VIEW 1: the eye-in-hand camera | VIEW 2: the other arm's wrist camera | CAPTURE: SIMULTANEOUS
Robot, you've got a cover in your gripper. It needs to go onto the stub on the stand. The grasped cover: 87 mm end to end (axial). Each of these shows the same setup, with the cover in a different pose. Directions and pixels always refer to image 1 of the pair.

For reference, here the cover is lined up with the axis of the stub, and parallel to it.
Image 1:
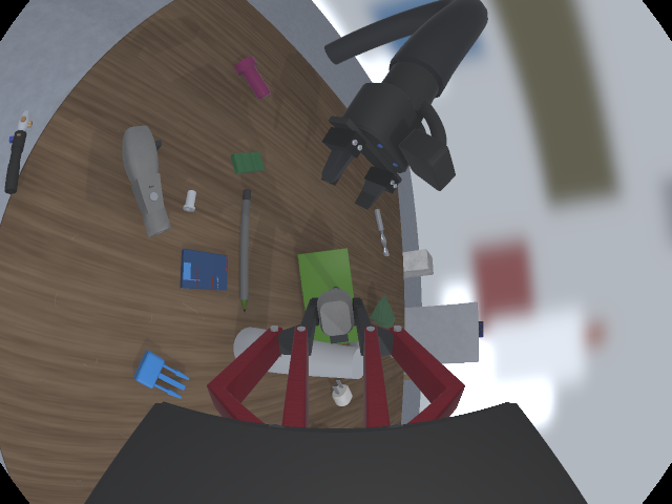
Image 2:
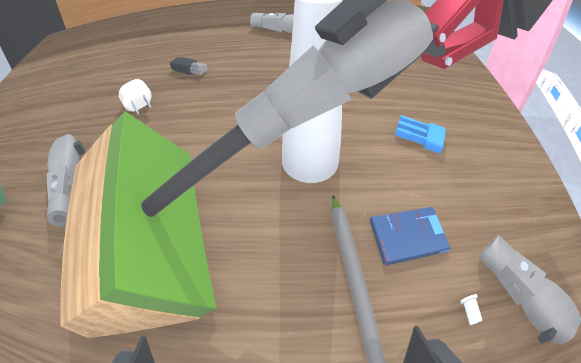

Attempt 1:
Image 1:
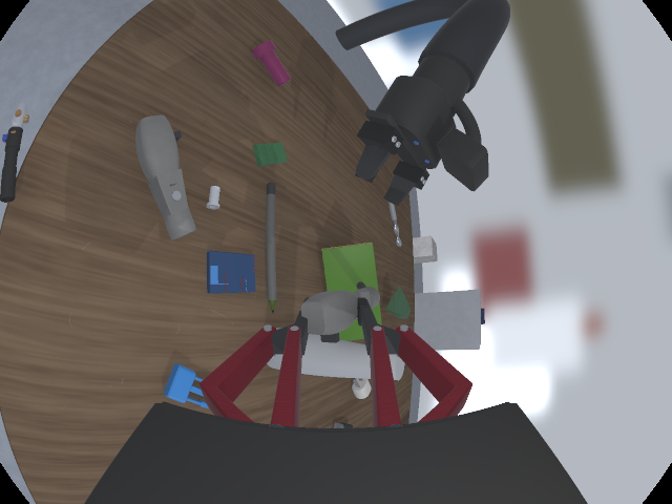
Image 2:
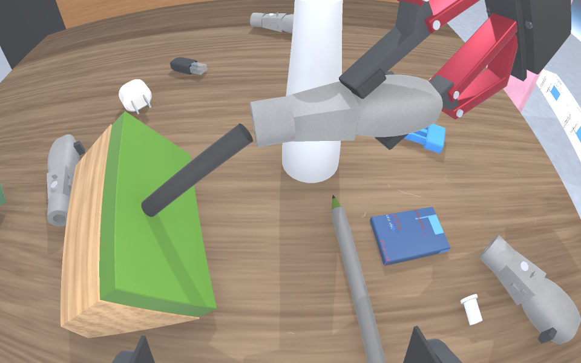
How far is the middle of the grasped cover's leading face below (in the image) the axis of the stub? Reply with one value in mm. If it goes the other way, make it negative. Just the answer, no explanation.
0

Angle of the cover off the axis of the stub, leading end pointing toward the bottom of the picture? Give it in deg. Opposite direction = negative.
1

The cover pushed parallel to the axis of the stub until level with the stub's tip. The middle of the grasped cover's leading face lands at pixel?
[369, 296]

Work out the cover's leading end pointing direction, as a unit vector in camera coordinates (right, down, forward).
[0.51, 0.01, 0.86]

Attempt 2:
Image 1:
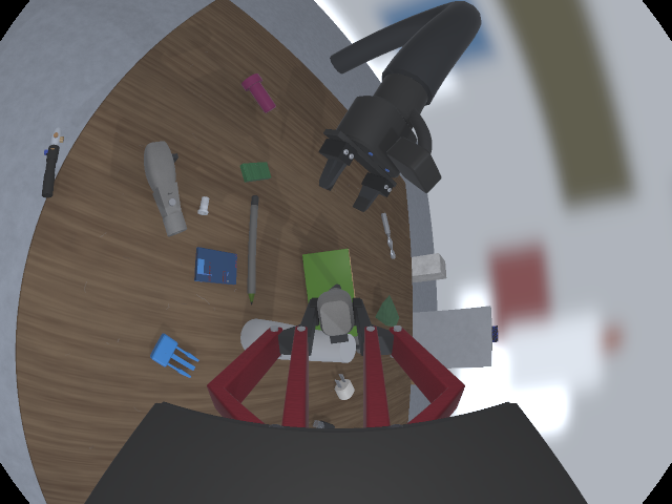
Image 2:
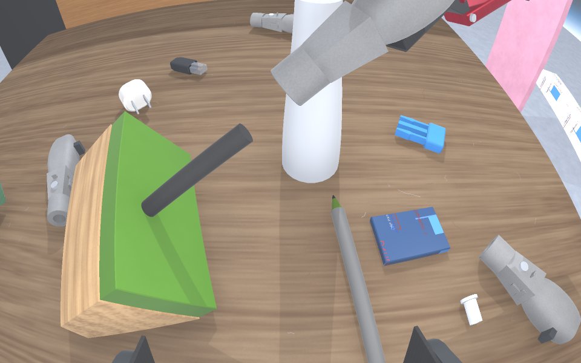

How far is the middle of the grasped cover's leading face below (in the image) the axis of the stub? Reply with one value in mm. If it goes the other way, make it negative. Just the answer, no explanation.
3

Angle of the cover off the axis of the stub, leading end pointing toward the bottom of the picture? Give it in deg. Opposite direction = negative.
-1

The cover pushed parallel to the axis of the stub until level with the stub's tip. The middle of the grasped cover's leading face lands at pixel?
[337, 295]

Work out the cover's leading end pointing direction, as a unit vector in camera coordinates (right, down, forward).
[0.00, 0.05, 1.00]

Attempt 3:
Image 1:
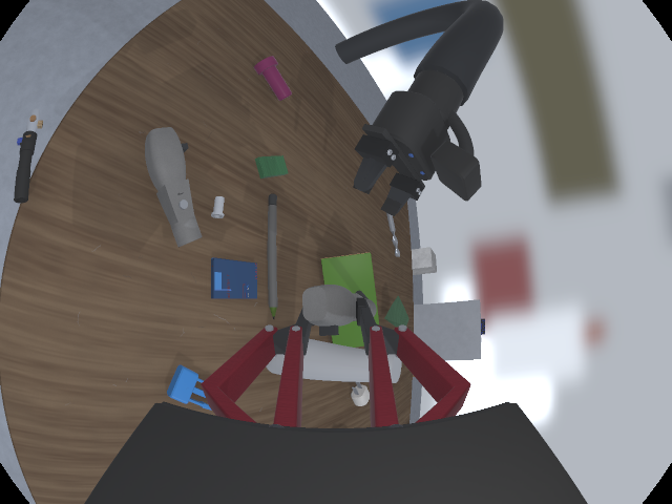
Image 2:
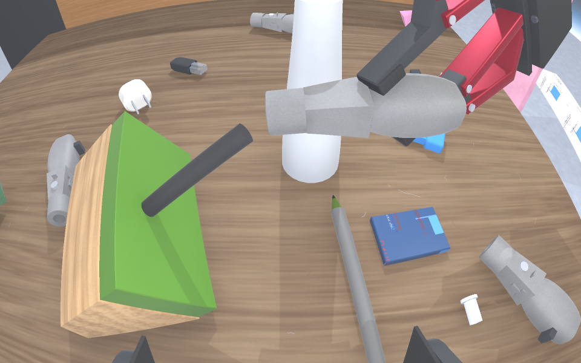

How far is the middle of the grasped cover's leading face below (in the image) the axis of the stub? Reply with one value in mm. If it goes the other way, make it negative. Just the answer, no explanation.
3

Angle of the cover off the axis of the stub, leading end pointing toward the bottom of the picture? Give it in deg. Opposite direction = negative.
12

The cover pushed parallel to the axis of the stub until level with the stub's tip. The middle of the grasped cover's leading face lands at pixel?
[364, 307]

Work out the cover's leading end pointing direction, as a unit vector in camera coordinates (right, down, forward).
[0.46, 0.25, 0.85]
